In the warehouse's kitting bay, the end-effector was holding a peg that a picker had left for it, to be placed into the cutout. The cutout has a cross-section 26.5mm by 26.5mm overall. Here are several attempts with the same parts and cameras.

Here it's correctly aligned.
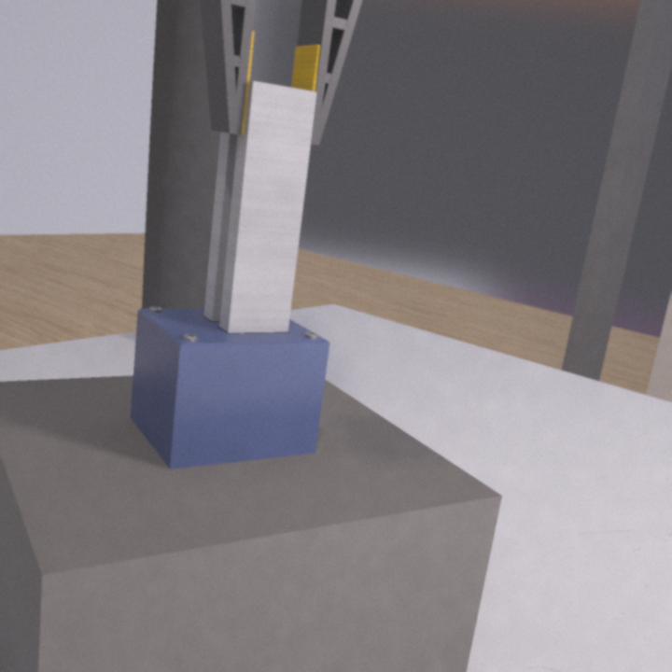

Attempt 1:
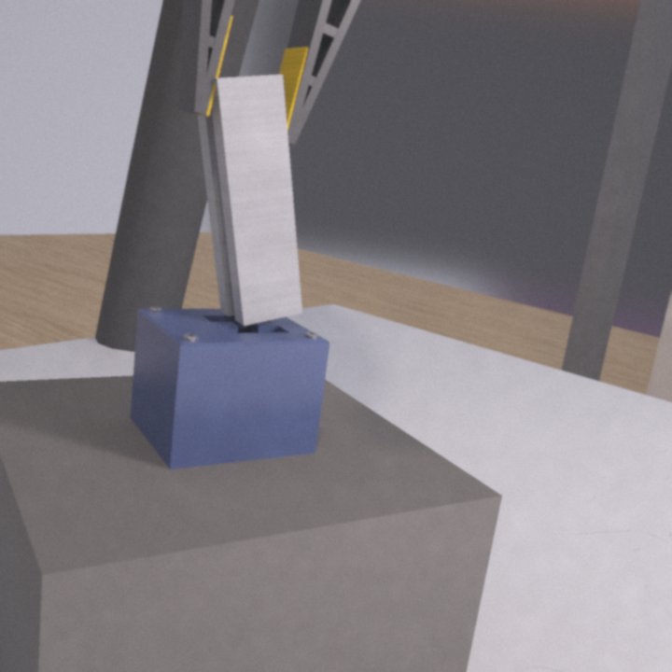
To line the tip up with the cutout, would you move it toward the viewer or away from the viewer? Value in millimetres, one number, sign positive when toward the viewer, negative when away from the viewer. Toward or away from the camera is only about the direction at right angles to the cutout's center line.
8
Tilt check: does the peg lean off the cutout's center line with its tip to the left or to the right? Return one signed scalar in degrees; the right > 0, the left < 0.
12
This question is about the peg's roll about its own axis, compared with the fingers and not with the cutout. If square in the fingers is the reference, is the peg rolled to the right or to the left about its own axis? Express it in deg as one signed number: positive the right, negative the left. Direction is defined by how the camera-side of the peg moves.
-2
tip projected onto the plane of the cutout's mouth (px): [259, 320]
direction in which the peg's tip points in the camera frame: [0.07, 0.95, 0.31]

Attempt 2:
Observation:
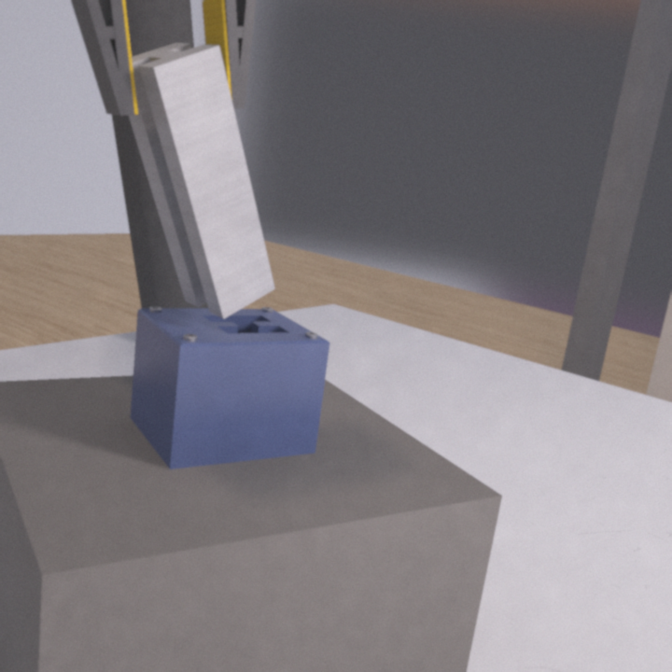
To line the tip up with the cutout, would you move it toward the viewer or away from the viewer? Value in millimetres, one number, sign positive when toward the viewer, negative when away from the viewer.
-4
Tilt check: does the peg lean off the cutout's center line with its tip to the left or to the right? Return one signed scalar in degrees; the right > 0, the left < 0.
18
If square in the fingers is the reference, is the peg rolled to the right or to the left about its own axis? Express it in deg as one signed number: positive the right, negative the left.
14
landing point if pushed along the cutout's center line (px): [226, 324]
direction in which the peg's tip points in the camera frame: [0.16, 0.83, 0.53]

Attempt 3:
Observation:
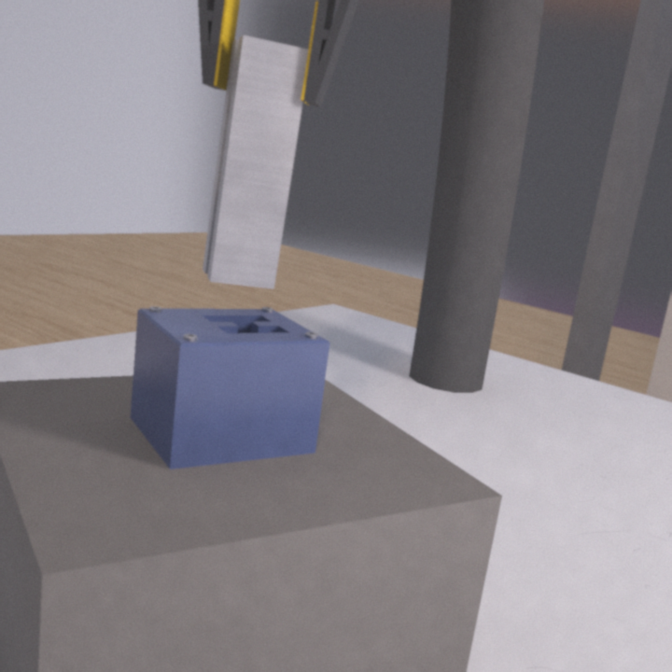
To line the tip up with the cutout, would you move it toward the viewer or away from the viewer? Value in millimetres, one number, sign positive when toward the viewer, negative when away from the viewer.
11
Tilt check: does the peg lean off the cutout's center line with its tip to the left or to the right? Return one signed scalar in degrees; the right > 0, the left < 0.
-2
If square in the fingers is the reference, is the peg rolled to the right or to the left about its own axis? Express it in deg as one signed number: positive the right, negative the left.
23
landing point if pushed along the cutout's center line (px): [233, 316]
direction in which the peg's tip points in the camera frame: [-0.17, 0.96, 0.22]

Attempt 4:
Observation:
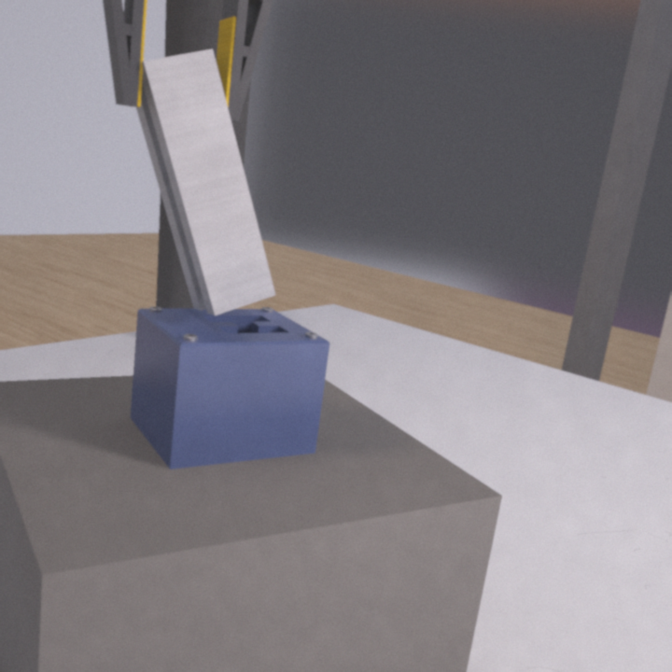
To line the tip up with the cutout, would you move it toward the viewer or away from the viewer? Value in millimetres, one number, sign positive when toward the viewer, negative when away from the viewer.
-3
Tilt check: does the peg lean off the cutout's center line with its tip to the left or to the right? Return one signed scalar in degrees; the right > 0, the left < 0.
20
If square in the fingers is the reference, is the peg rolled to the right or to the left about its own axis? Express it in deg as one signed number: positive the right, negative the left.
3
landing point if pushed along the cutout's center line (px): [231, 324]
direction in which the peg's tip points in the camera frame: [0.22, 0.94, 0.27]

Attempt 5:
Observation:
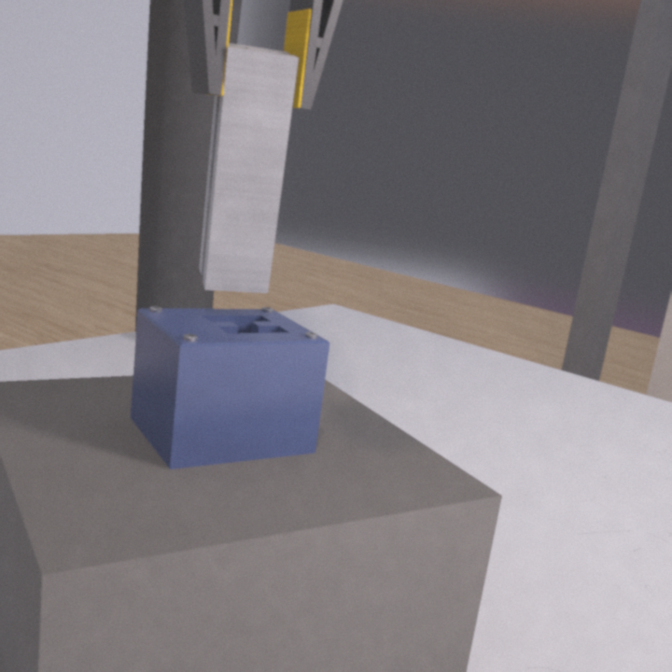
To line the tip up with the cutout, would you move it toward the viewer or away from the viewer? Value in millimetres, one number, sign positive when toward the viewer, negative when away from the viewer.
17
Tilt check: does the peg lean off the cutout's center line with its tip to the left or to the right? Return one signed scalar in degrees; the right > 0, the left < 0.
-1
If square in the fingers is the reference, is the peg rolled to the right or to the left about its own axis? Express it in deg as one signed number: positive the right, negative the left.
-14
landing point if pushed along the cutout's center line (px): [229, 312]
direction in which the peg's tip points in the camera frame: [-0.16, 0.91, 0.39]

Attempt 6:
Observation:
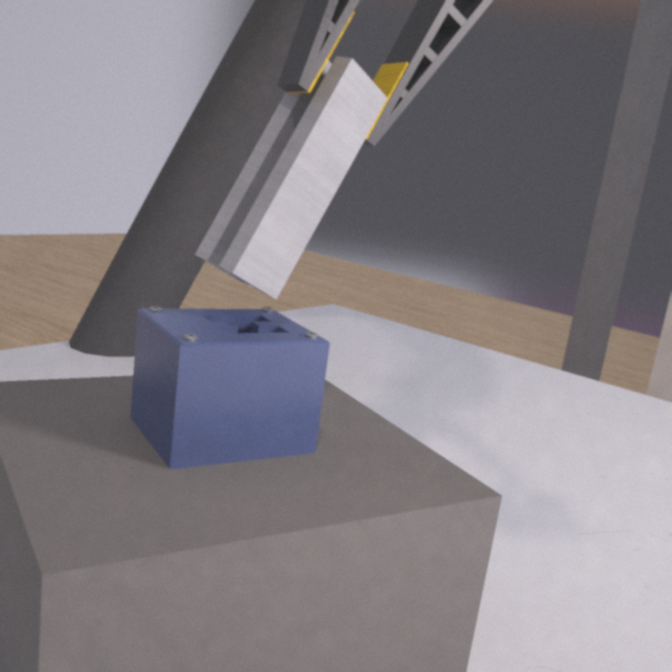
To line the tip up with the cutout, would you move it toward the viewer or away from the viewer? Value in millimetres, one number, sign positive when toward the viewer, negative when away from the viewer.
-3
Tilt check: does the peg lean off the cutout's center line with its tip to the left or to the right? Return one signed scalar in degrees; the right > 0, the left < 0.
-23
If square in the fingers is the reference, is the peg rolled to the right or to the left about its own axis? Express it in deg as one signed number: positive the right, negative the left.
14
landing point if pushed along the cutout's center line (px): [231, 324]
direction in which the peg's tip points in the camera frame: [-0.48, 0.88, -0.04]

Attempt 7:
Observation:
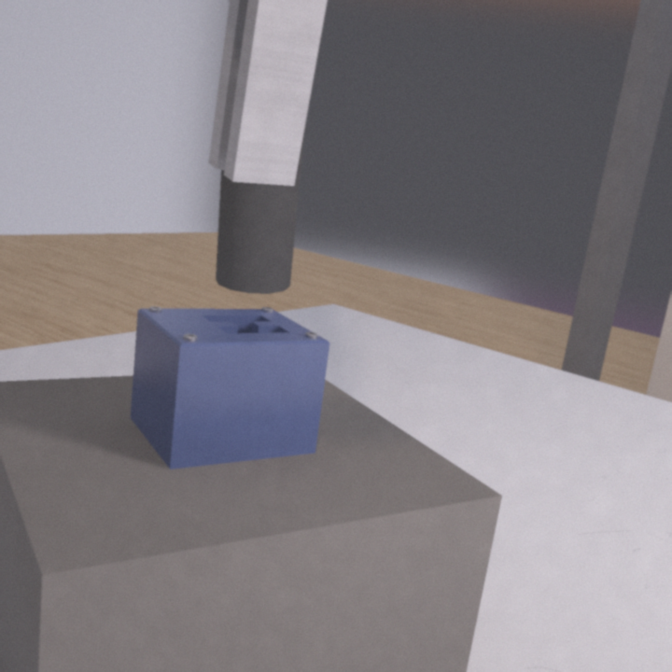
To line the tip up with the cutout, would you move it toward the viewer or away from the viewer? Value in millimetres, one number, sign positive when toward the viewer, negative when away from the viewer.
6
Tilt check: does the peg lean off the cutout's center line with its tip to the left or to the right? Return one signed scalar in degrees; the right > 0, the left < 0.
-3
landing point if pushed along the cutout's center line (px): [236, 319]
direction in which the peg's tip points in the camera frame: [-0.20, 0.90, 0.39]
